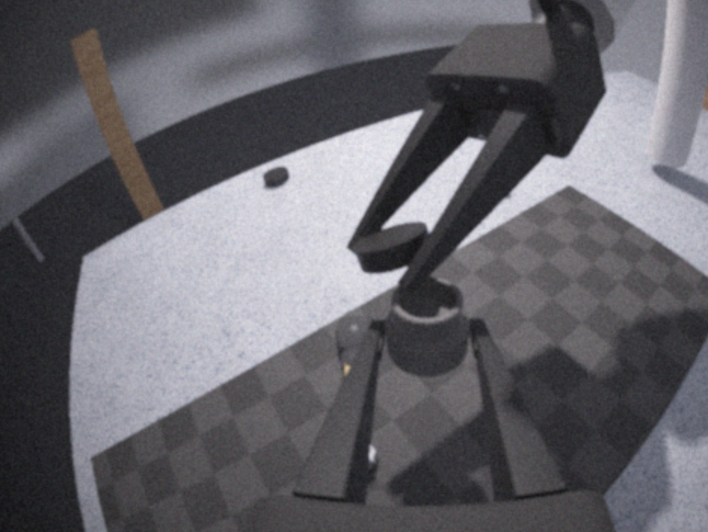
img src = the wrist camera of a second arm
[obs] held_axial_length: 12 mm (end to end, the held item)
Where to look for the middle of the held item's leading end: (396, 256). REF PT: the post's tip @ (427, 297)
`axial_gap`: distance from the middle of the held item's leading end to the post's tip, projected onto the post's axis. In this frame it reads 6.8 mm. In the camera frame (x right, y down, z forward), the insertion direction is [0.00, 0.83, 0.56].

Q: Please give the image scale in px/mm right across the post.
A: 2.2
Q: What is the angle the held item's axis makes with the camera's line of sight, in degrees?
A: 72°
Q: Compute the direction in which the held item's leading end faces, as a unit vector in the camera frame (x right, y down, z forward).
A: [0.27, 0.90, 0.34]
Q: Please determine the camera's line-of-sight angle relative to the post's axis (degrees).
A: 49°
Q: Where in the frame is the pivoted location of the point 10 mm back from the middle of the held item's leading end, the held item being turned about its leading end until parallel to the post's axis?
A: (395, 239)
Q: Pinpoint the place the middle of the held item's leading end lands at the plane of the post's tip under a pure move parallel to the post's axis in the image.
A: (397, 267)
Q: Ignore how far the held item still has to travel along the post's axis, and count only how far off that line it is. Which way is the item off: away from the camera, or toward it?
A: away
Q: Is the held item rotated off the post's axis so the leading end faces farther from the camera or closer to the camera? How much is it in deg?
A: Closer, 14°
